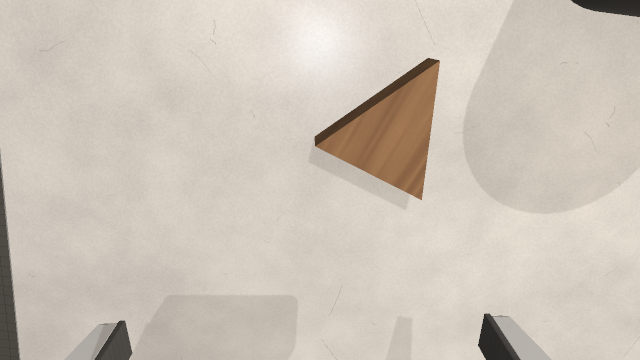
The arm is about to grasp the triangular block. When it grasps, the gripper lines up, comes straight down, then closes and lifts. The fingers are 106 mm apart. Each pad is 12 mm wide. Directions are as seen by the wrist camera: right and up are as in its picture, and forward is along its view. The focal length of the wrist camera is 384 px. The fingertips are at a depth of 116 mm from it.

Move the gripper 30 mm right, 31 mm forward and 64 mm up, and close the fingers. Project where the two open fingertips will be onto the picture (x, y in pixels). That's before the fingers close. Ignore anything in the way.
[250, 134] and [524, 134]

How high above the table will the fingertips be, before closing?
10 mm

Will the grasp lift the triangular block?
Yes

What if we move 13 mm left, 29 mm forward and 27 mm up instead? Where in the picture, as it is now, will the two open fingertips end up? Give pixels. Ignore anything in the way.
[132, 232] and [414, 228]

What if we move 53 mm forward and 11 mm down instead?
[189, 311] and [430, 307]

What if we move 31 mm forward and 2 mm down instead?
[170, 309] and [447, 304]
